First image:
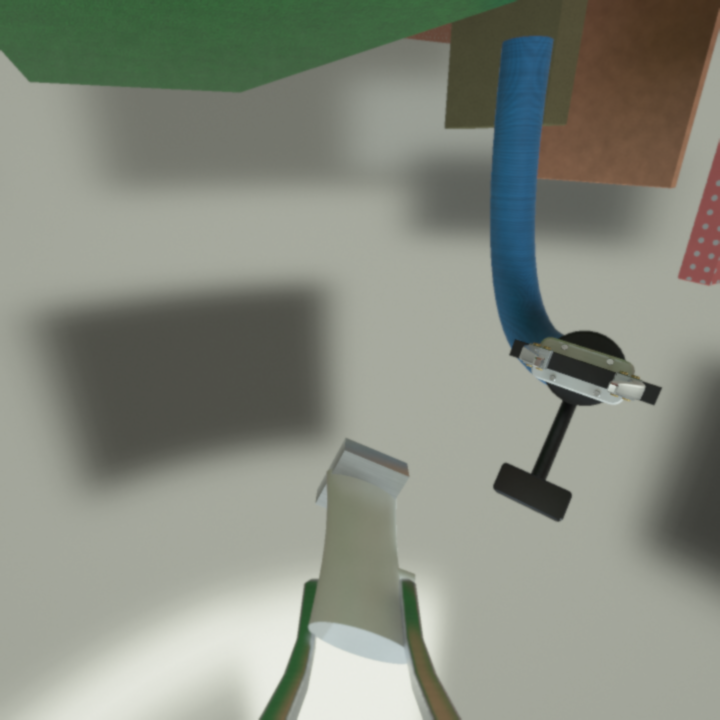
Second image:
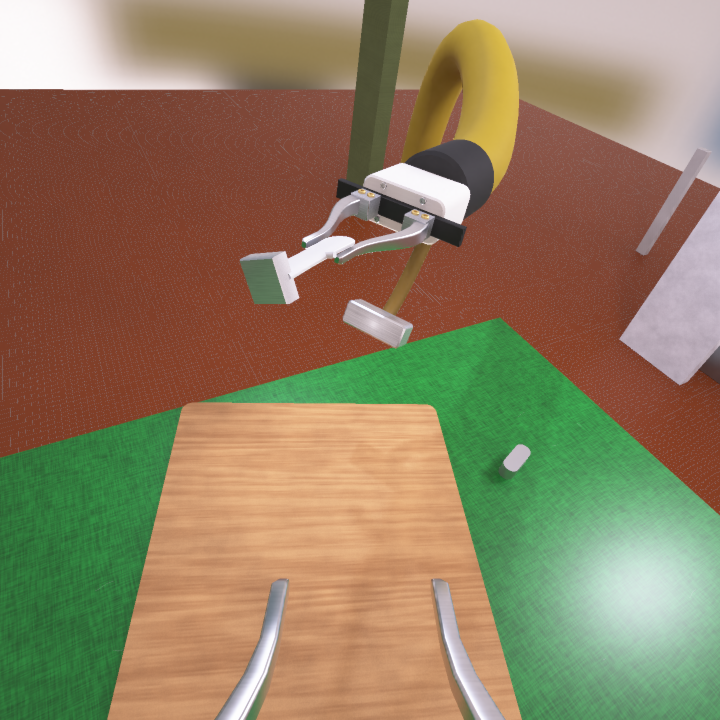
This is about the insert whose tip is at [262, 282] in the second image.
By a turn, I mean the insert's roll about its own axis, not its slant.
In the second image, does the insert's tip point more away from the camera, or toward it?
Toward
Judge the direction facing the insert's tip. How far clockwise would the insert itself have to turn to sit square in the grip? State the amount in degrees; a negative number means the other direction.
+26
